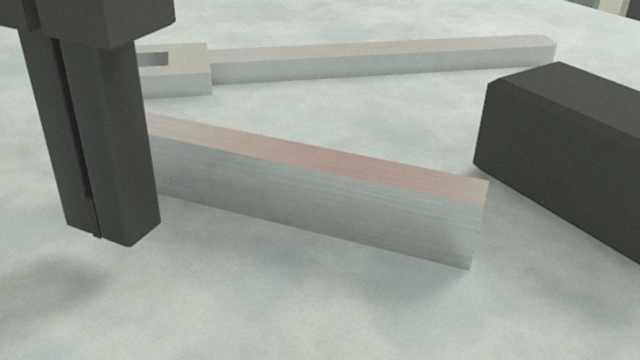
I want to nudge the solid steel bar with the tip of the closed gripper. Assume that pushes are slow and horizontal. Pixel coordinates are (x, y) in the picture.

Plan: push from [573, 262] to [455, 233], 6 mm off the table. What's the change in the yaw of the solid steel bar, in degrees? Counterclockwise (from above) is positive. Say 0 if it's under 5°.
0
